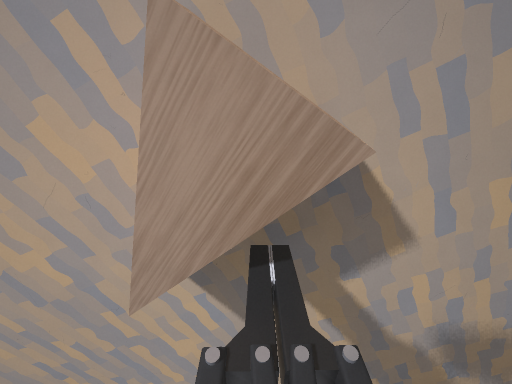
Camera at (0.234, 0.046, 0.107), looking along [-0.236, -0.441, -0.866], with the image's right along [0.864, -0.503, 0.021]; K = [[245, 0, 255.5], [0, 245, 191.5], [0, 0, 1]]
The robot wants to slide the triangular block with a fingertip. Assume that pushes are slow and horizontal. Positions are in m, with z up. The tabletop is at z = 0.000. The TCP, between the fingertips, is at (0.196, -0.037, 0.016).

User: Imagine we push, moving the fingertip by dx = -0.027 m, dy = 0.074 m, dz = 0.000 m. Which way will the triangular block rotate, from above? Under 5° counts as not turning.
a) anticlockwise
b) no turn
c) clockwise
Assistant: c

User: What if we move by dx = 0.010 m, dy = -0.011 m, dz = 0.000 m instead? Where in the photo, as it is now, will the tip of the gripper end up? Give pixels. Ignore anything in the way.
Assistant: (296, 263)

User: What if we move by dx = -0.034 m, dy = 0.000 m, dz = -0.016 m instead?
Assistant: (216, 259)

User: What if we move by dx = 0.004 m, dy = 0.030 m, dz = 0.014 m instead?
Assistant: (245, 231)
